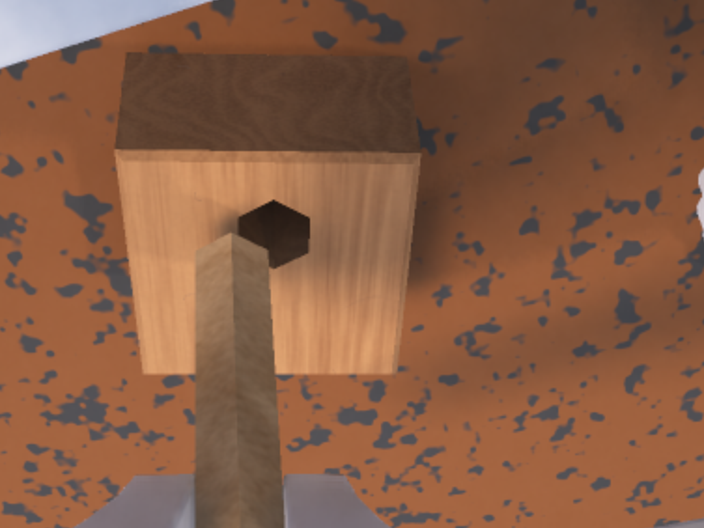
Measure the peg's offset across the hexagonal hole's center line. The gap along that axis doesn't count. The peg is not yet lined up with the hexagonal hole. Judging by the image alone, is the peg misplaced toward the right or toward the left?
Toward the left
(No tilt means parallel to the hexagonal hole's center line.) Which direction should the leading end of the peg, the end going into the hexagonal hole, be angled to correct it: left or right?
right
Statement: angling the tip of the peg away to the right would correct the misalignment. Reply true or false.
true
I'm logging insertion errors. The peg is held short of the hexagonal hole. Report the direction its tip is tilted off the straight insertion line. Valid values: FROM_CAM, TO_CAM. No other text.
FROM_CAM
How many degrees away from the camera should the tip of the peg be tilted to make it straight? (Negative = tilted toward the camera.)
-2°
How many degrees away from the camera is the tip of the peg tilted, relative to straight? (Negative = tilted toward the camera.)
2°
